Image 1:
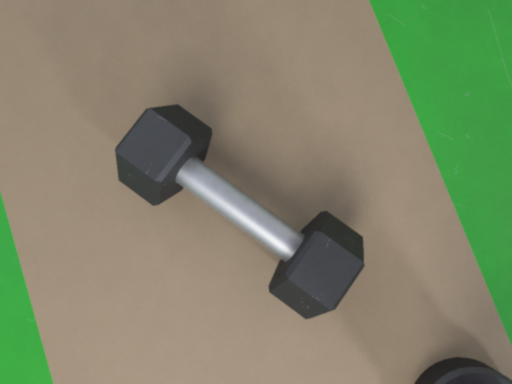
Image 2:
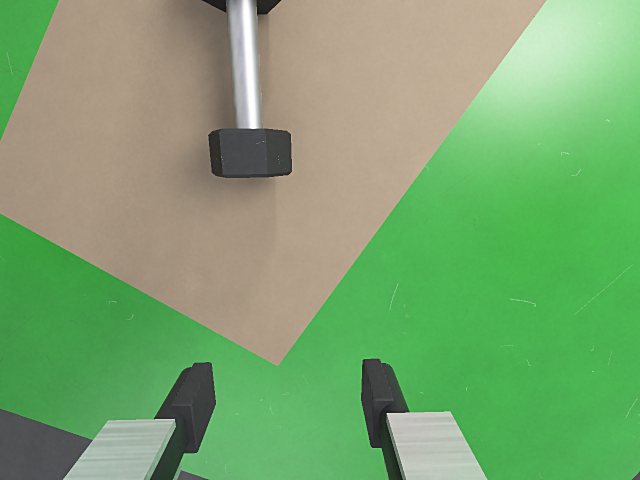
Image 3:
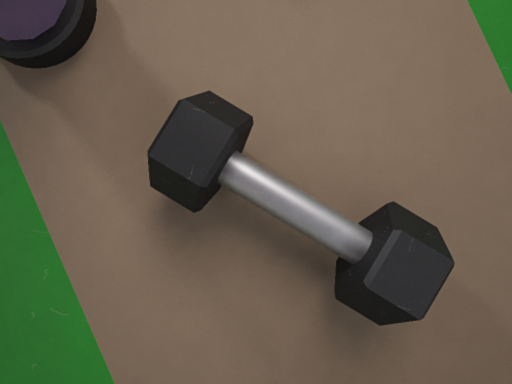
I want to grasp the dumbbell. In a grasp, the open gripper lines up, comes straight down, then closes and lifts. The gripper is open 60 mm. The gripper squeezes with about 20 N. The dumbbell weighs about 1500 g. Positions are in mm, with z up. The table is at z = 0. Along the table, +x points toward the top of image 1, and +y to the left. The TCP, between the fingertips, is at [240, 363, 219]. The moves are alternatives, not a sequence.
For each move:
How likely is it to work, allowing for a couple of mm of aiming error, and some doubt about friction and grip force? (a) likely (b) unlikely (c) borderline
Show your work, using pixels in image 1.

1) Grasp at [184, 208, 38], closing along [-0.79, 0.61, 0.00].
Open fingertips: [213, 236] and [264, 170]
Their height above the table: 38 mm
Way in: clear.
The fingers overlap it by 5 mm from their tips.
They meet a corner or a slope.
That's too steep for friction to hold.
Answer: b

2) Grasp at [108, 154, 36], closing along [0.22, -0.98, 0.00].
Open fingertips: [273, 320] and [356, 301]
Their height above the table: 36 mm
Way in: clear.
The fingers overlap it by 27 mm from their tips.
They meet a corner or a slope.
That's too steep for friction to hold.
Answer: b
